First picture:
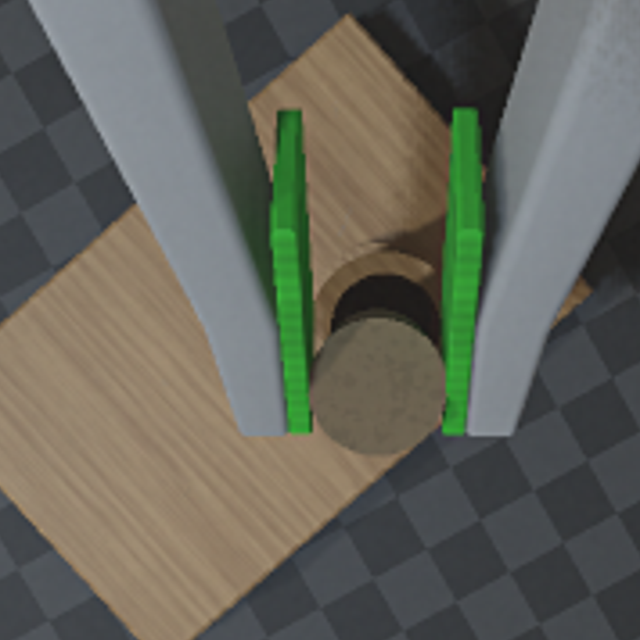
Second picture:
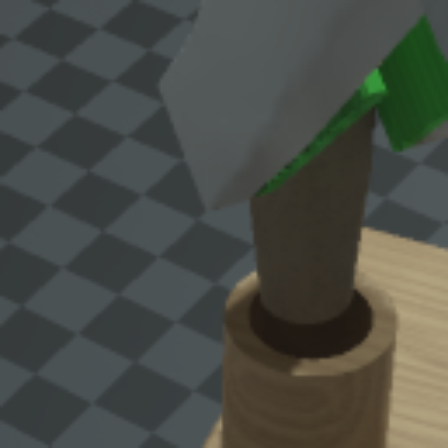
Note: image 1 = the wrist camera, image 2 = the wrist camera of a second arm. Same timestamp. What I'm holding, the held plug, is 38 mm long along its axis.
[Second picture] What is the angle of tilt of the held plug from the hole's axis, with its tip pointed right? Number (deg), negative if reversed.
+1
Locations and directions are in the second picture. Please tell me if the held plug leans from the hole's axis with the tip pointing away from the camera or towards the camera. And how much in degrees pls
towards, 2°
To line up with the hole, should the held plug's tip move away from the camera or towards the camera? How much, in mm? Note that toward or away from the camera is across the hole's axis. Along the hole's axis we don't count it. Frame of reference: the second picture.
towards, 3.3 mm
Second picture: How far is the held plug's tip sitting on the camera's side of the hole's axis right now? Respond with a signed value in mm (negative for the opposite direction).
-3.3
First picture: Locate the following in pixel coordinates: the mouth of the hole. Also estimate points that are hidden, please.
(385, 327)
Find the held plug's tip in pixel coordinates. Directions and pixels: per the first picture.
(377, 352)
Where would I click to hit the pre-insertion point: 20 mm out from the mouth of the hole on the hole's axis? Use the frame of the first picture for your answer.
(386, 333)
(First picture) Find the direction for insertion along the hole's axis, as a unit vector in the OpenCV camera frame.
[0.00, -0.08, 1.00]
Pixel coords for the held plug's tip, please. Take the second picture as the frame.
(305, 293)
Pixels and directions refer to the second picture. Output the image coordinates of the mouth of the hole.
(310, 316)
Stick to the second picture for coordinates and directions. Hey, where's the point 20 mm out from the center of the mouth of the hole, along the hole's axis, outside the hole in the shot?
(317, 183)
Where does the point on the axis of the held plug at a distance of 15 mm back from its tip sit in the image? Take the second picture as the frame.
(307, 192)
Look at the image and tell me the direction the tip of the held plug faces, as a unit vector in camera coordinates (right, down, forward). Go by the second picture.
[0.07, 0.76, 0.64]
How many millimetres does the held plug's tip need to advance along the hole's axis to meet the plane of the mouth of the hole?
0.4 mm
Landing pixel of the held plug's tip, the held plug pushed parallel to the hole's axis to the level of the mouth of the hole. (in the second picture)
(305, 296)
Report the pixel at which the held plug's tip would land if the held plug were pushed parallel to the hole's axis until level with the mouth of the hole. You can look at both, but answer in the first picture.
(377, 351)
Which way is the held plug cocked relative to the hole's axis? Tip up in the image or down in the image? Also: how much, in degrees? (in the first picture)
up, 3°
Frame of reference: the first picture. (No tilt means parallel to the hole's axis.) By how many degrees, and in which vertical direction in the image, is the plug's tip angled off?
3° up
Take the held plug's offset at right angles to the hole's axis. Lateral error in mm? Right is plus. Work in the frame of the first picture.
-1.1 mm
